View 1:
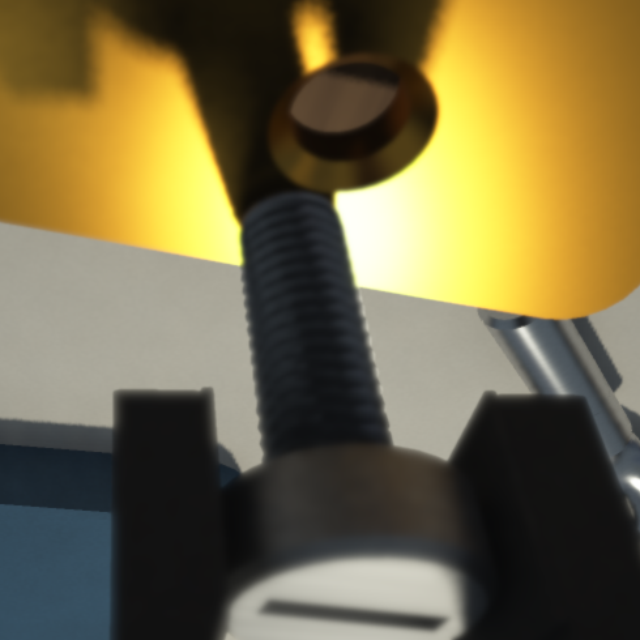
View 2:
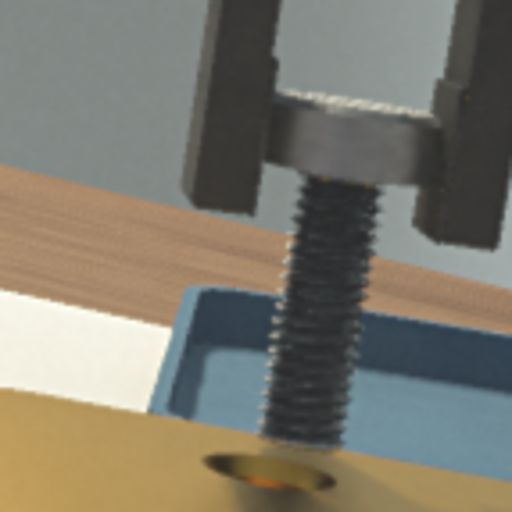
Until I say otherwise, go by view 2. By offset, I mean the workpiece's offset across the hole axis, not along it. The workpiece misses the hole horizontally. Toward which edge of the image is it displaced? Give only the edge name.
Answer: right
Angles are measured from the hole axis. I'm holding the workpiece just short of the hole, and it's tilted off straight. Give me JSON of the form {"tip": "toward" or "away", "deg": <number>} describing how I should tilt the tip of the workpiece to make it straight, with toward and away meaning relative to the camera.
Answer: {"tip": "away", "deg": 3}
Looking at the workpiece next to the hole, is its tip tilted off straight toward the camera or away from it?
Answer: Its tip is tilted off toward the camera.
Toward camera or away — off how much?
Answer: 10.9 mm away from the camera.
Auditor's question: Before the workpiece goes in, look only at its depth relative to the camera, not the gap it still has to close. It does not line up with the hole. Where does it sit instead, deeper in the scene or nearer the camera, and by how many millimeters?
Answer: Deeper in the scene, 10.9 mm
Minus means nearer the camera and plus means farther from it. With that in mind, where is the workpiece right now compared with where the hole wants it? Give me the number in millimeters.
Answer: +10.9 mm
